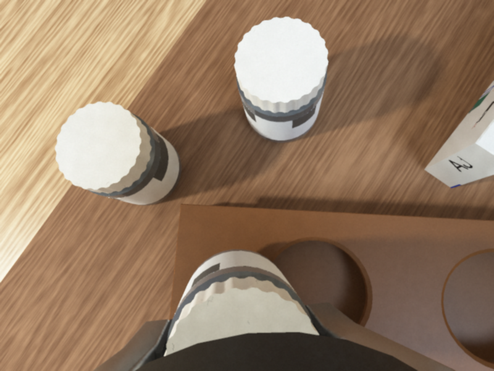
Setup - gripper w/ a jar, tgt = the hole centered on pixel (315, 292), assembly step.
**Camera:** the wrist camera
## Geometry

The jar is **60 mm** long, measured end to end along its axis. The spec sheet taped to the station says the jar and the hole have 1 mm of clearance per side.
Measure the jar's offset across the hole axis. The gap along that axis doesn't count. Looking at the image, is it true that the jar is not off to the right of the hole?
Yes

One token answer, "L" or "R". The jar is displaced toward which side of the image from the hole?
L

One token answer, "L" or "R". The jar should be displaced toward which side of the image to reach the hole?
R

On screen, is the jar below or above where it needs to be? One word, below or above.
below

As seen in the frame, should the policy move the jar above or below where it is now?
Above

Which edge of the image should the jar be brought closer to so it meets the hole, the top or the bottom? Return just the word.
top

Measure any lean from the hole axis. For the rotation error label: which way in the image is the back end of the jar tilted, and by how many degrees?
Right, 10.4°

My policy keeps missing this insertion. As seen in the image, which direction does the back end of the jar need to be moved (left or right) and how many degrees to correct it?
Left, 10.4 degrees

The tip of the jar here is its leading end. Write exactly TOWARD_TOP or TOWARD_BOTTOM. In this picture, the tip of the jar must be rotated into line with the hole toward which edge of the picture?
TOWARD_BOTTOM

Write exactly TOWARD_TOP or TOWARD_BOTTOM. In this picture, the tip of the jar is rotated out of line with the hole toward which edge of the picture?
TOWARD_TOP

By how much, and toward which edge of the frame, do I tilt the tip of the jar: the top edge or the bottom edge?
7.8° toward the bottom edge
